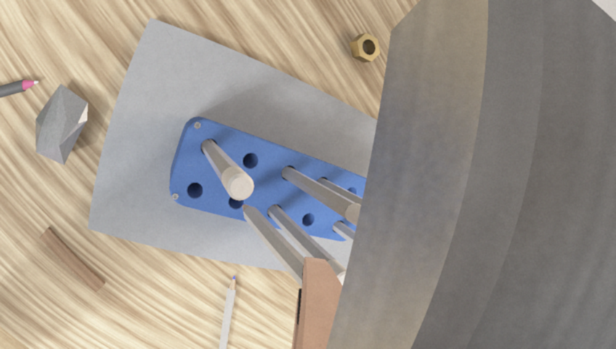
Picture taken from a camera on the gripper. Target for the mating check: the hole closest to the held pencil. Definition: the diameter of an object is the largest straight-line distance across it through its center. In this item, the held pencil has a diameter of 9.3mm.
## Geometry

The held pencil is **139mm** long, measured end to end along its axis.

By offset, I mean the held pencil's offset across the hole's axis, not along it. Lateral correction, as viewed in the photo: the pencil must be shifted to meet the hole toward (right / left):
Left
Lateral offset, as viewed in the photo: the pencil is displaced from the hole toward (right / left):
Right
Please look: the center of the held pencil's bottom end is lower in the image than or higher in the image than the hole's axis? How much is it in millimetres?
higher, 2.3 mm
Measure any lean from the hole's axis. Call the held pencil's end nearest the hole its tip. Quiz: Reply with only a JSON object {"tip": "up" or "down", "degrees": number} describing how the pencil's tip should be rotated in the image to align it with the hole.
{"tip": "down", "degrees": 3}
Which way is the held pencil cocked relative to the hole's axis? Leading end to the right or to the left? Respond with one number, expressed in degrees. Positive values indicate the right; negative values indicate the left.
-4
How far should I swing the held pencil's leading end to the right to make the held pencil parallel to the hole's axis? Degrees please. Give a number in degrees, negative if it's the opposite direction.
4
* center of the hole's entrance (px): [236, 201]
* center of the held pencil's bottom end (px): [242, 204]
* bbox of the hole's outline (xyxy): [228, 194, 244, 209]
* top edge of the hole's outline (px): [235, 194]
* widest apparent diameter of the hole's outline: 16 px
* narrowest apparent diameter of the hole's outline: 15 px
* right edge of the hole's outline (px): [244, 200]
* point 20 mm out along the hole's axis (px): [243, 212]
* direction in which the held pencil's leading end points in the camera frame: [-0.51, -0.27, 0.82]
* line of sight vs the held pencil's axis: 28°
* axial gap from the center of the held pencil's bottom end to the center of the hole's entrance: 12.1 mm
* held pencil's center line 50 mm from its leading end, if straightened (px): [266, 236]
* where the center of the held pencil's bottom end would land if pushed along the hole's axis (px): [238, 198]
